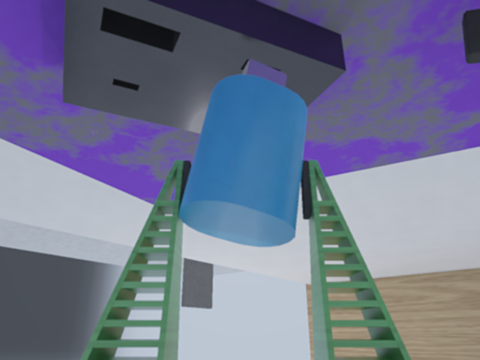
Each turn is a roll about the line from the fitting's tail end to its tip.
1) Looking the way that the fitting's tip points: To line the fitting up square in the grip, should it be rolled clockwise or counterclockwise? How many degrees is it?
22° counterclockwise
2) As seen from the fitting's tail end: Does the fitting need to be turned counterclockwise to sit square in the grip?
yes
